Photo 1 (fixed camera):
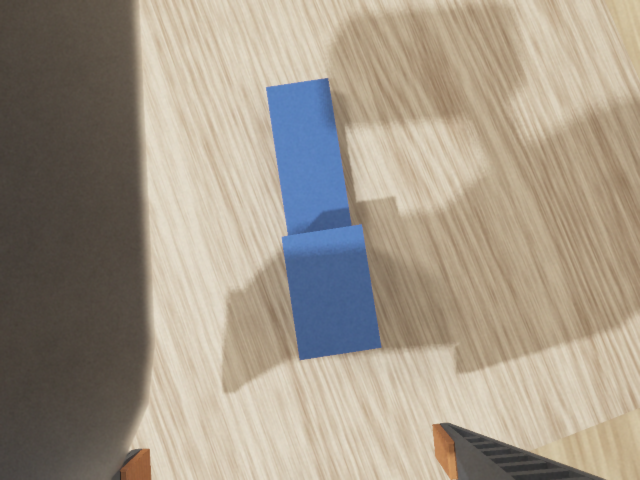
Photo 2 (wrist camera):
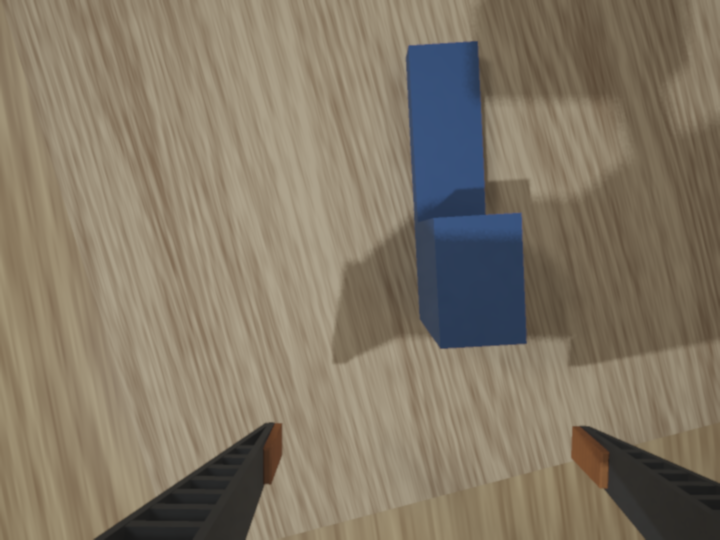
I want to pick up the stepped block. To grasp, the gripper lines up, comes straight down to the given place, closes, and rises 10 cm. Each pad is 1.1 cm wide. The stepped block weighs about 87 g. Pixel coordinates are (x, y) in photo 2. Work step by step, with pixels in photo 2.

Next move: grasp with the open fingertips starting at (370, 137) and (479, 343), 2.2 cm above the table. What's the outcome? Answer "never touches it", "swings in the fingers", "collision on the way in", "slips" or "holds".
Way in: clear.
The fingers overlap it by 3.7 cm from their tips.
Width at the pads: 4.5 cm
Once gripped, the pads press on it about 10° from head-on.
Weight: about 87 g
Center of mass: (456, 233), 1.7 cm horizontally from the middle of where it's gripped
The pads can hold that.
Answer: holds
